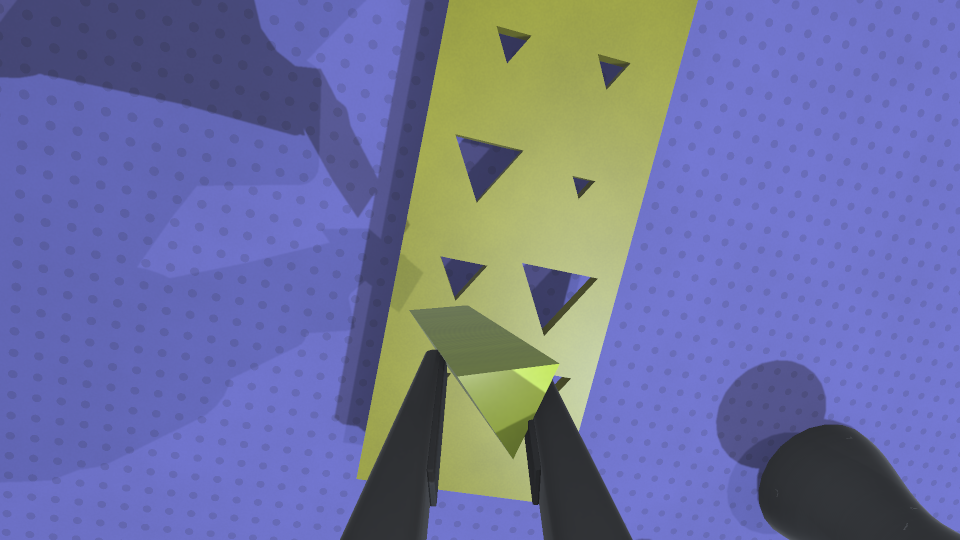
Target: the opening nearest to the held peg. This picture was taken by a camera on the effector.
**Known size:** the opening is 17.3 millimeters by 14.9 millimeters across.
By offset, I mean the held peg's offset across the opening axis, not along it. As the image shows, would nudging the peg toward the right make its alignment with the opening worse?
No

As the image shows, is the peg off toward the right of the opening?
No

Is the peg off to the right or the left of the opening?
It's off to the left.

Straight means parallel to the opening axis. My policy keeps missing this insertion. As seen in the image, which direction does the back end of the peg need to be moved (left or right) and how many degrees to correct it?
Left, 10 degrees

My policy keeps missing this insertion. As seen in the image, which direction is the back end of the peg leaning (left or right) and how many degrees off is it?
Right, 10 degrees

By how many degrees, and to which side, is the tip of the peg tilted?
10° to the left

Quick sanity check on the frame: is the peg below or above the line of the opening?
Below

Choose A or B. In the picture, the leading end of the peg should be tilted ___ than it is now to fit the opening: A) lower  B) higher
B

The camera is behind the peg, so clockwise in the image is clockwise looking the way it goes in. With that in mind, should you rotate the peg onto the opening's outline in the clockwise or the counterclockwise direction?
Rotate it in the clockwise direction.
